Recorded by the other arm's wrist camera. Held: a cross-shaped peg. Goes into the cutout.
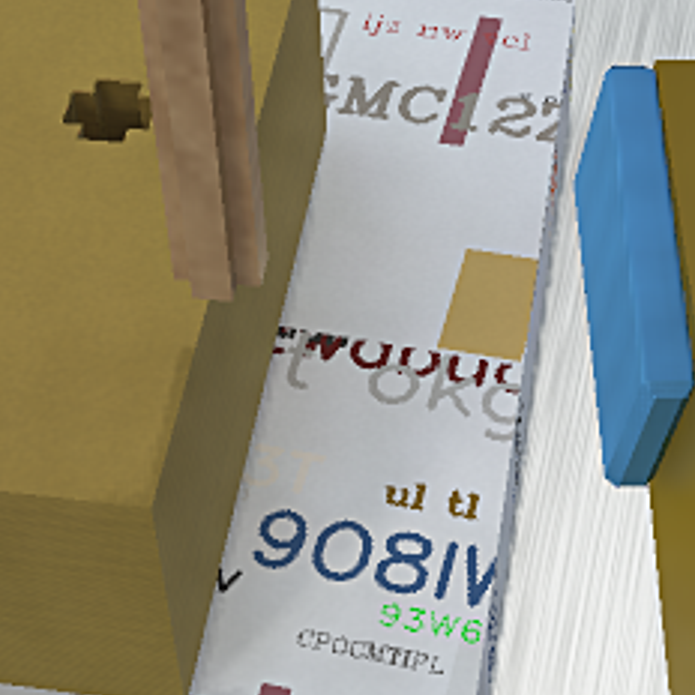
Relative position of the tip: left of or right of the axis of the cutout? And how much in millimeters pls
Right, 7.9 mm
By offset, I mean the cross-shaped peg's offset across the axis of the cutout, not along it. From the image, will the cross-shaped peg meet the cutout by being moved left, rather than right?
Yes
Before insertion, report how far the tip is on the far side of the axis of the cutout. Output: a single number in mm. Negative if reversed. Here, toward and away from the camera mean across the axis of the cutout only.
-30.3
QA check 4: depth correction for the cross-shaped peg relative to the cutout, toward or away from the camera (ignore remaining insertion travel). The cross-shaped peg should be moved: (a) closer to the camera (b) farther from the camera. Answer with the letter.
b
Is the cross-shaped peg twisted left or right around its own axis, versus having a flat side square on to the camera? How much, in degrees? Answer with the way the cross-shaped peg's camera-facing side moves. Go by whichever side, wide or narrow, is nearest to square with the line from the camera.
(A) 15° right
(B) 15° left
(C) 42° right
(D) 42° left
B
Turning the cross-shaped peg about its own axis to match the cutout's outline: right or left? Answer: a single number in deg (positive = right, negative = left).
-1
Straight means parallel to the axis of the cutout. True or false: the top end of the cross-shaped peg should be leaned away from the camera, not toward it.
False
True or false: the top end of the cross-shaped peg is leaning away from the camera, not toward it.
True
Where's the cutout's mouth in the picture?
(110, 109)
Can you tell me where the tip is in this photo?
(221, 268)
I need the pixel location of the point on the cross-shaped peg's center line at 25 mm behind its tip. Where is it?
(195, 35)
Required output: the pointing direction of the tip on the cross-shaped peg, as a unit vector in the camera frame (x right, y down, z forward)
[0.09, 0.72, 0.69]
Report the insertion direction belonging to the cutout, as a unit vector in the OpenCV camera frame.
[0.09, 0.69, 0.72]
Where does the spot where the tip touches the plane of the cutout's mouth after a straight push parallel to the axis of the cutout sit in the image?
(228, 327)
